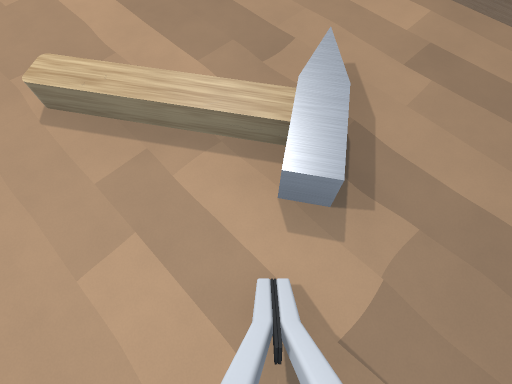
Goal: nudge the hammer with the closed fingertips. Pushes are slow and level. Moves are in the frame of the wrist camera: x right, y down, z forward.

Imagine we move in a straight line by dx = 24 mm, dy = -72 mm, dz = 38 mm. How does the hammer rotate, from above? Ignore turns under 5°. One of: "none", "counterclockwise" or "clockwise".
counterclockwise

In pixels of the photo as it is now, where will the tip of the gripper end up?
(309, 143)

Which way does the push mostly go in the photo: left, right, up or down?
up

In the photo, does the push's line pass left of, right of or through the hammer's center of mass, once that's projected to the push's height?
Right of it
